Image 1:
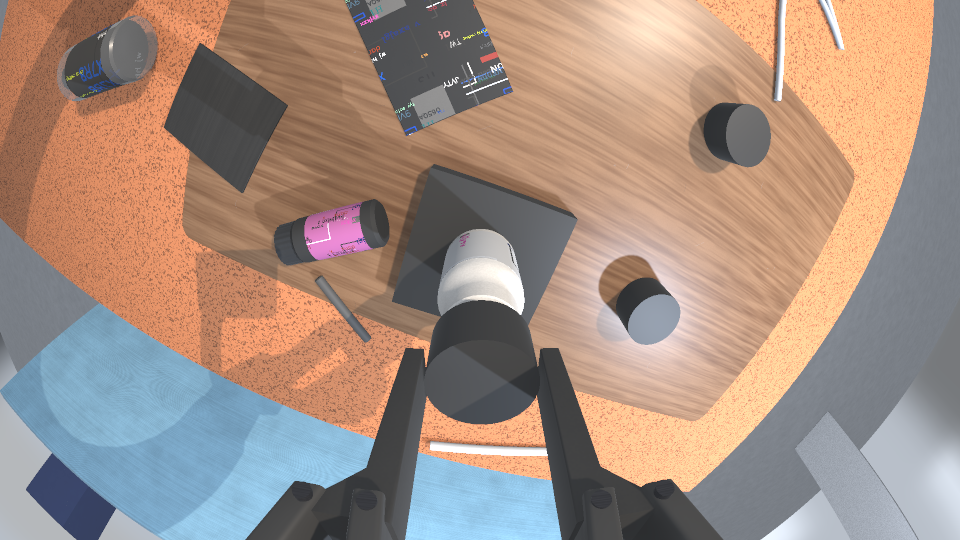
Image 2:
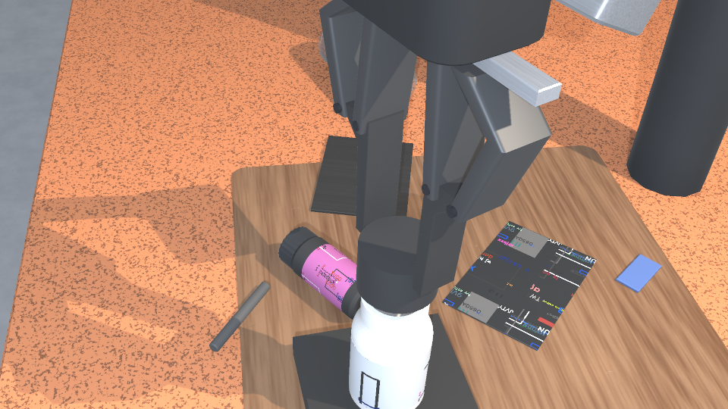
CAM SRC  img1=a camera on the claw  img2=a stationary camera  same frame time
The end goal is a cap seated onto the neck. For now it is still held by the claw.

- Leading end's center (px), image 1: (481, 343)
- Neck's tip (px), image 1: (481, 331)
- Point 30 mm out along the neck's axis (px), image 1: (482, 381)
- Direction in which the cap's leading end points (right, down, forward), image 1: [0.00, -0.42, 0.91]
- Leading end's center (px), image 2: (397, 283)
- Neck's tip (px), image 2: (395, 295)
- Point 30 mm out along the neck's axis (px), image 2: (400, 248)
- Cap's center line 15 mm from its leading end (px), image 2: (399, 259)
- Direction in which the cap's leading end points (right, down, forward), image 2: [-0.04, 0.76, 0.65]
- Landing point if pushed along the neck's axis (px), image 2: (395, 295)
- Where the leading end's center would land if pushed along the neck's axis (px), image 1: (481, 331)
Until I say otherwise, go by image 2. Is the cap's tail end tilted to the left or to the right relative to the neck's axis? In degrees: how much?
0°
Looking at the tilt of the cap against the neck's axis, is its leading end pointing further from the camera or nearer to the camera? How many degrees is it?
0°
